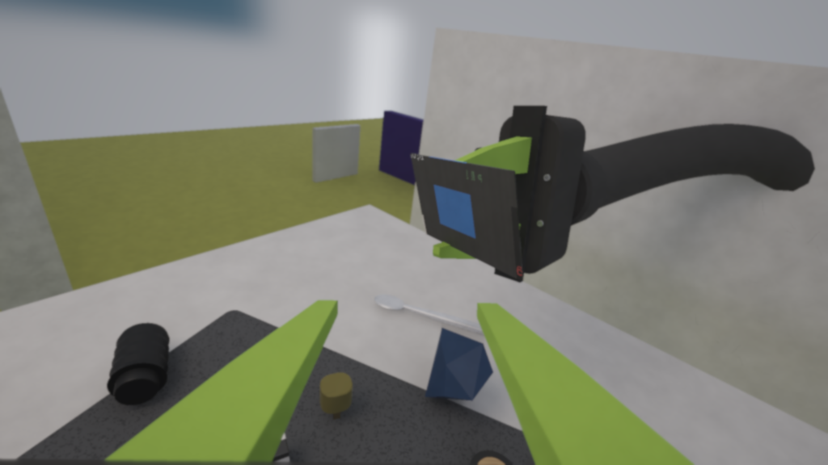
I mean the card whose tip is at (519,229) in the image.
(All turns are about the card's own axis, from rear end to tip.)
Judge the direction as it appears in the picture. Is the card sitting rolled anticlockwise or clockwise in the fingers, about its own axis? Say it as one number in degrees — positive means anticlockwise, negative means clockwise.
+15

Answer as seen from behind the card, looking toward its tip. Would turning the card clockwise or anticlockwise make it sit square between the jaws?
anticlockwise
